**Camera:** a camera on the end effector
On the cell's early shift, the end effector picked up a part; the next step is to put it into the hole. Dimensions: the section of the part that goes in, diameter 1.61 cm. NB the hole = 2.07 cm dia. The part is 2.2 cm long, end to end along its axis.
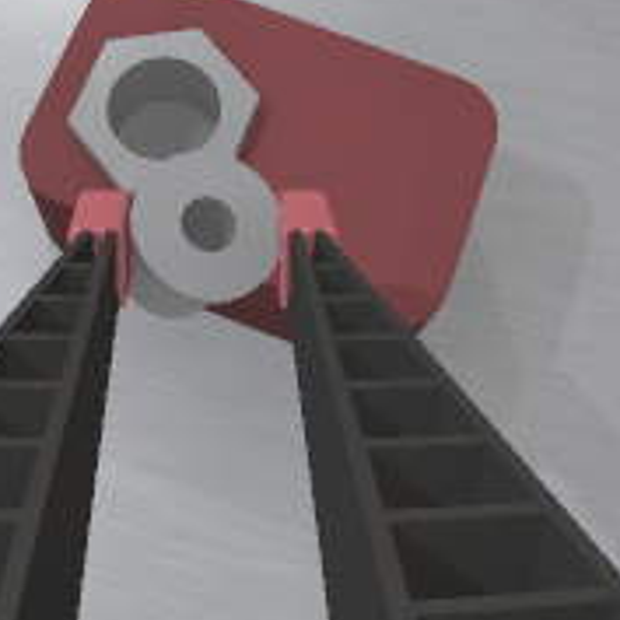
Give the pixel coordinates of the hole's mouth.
(163, 107)

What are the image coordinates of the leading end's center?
(170, 268)

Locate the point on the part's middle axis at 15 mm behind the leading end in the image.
(195, 239)

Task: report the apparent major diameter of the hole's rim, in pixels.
114

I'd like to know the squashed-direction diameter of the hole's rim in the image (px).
103

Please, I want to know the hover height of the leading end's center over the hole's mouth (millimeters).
16.9

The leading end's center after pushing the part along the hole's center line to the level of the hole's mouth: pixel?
(173, 296)

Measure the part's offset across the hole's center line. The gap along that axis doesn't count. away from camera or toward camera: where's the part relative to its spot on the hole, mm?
toward camera, 35.1 mm

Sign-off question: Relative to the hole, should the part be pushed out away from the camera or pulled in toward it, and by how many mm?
Out away from the camera, 35.1 mm

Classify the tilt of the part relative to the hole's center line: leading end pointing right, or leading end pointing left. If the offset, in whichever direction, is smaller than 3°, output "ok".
left

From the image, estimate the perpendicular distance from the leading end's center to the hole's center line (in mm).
35.1
